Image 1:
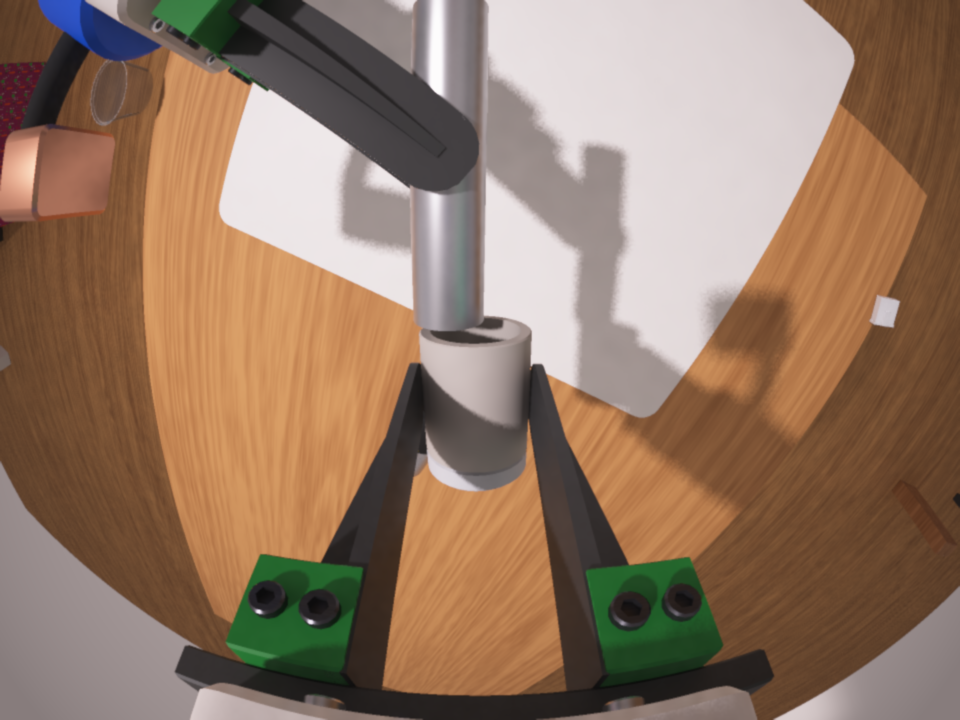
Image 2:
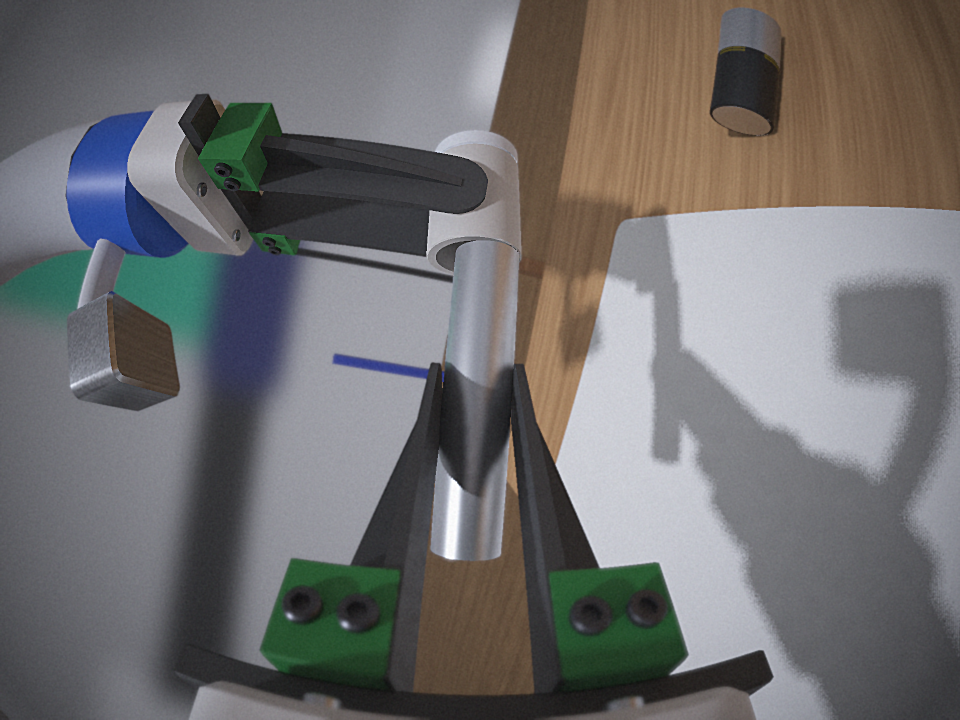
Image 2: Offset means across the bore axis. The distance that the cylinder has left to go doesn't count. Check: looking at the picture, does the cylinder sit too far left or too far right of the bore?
Too far right

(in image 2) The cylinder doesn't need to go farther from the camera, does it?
Yes, it does.

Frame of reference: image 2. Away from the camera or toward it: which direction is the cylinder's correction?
Away from the camera.

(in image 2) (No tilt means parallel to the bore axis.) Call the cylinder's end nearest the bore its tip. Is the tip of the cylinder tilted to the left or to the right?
The tip is tilted to the right.
